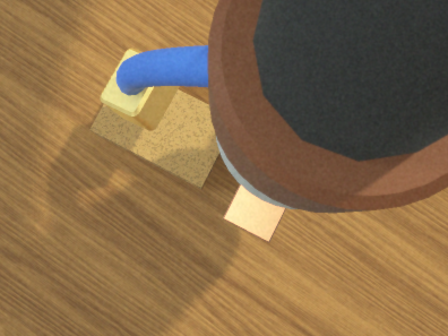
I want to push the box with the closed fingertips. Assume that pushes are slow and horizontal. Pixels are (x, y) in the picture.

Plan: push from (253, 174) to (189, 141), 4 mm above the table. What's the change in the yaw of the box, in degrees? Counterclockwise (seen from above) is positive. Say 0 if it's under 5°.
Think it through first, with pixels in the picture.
In the picture, it goes mostly left.
The center of mass is at (165, 127).
The push's line passes through the center of mass.
Pushing left, through the center of mass, slides it with almost no turn.
Answer: 0
